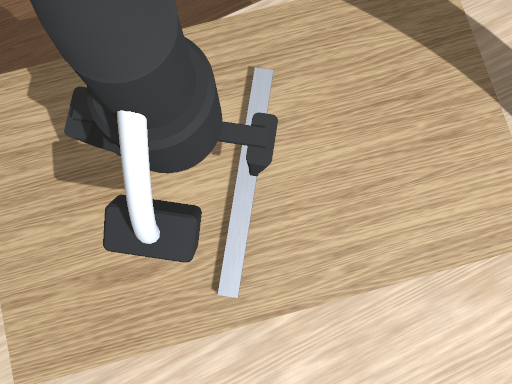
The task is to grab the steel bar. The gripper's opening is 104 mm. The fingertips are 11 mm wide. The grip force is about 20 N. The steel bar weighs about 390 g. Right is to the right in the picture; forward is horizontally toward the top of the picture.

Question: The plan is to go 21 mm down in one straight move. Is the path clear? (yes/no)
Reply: yes
